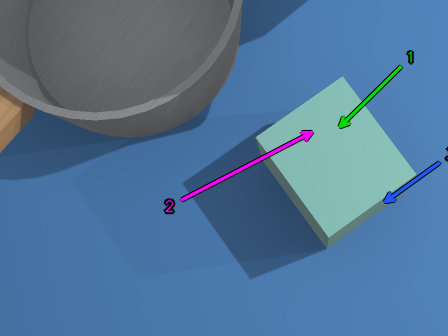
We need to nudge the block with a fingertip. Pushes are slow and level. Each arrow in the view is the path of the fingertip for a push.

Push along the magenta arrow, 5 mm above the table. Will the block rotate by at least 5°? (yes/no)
yes
